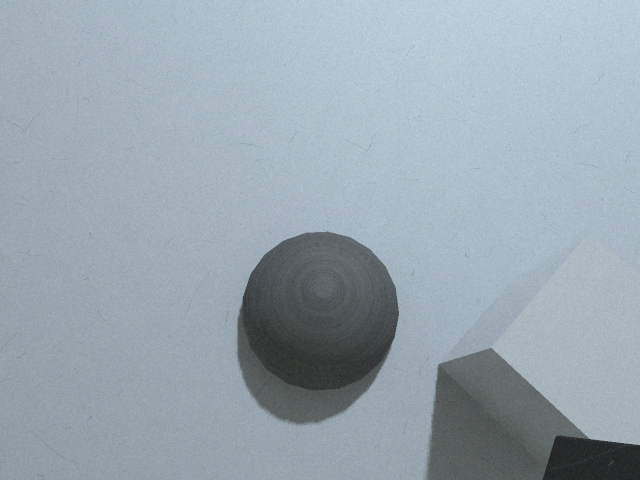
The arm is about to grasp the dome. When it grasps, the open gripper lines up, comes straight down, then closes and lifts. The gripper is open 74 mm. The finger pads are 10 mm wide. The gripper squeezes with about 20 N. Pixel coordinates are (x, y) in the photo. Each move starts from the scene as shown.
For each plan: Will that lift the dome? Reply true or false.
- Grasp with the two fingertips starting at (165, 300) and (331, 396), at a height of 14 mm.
false
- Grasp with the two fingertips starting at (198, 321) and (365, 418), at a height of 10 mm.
false
